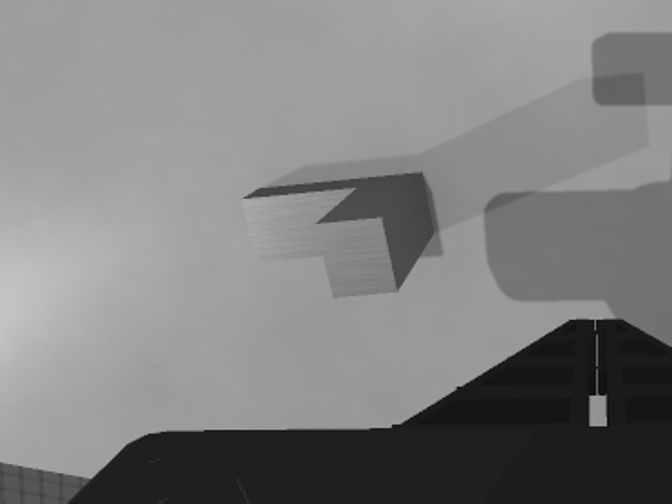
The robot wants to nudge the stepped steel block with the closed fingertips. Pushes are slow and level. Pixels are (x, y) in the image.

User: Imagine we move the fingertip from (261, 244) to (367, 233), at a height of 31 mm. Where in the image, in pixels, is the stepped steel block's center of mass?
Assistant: (356, 225)

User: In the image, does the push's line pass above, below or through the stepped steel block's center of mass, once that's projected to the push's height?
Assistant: Through it

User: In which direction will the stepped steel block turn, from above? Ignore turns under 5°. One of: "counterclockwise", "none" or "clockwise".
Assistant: none
